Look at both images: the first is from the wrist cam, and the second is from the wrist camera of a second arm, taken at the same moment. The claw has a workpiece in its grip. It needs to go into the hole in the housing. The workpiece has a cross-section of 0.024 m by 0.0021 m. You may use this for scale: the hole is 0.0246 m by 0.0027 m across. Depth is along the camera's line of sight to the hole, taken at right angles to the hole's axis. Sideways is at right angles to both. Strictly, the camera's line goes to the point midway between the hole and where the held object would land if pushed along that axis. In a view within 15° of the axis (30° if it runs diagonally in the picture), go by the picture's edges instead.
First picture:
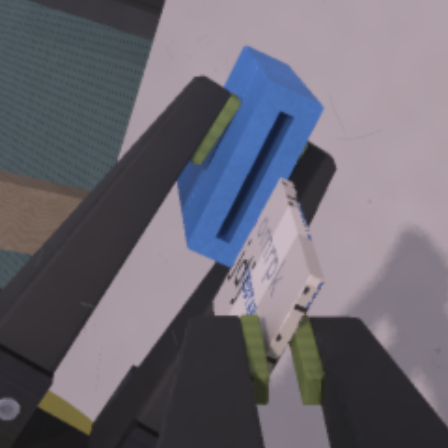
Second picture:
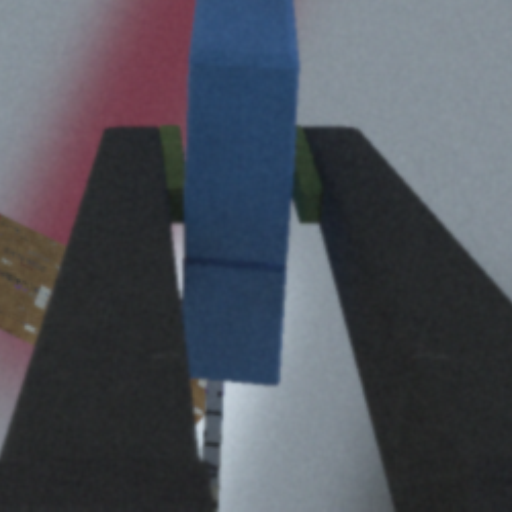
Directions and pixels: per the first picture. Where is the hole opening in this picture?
(254, 178)
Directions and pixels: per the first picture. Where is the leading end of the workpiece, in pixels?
(251, 242)
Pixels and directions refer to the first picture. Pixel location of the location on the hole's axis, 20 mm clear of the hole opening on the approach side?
(271, 218)
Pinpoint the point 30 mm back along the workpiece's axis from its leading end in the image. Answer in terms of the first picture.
(272, 345)
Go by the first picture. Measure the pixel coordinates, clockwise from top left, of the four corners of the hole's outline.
(280, 110), (294, 117), (229, 243), (215, 237)
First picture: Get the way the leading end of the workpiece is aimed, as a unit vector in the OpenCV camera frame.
[0.01, -0.32, 0.95]
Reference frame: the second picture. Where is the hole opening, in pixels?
(232, 282)
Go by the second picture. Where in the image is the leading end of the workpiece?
(214, 407)
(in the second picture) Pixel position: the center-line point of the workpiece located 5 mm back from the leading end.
(212, 445)
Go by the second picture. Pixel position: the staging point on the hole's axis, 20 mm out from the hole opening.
(225, 420)
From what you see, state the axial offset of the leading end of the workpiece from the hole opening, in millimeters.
11.7 mm
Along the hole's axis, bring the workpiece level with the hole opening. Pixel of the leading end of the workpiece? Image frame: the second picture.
(217, 322)
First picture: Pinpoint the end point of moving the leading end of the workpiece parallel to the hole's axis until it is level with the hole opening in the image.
(243, 217)
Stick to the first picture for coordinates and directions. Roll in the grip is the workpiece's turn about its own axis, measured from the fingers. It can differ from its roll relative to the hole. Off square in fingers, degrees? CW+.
+24.6°
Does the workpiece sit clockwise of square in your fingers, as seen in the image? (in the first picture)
Yes
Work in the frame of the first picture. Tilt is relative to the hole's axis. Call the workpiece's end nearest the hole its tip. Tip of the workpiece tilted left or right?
Right
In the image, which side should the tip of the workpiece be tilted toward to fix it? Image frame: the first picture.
Left
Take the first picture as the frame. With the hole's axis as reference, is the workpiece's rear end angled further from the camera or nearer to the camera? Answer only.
further
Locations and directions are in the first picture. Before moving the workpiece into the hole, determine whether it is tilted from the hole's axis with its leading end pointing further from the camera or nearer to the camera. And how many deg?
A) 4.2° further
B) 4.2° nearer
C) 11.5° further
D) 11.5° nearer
B
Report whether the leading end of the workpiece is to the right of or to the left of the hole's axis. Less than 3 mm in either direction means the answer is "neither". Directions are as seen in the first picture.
left
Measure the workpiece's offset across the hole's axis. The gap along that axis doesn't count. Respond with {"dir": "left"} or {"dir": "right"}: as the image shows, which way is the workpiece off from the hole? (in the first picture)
{"dir": "left"}
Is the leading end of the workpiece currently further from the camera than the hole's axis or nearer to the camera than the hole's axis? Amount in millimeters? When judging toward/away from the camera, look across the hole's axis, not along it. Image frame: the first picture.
further, 6.0 mm
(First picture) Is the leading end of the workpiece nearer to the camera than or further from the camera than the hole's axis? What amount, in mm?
further, 6.0 mm
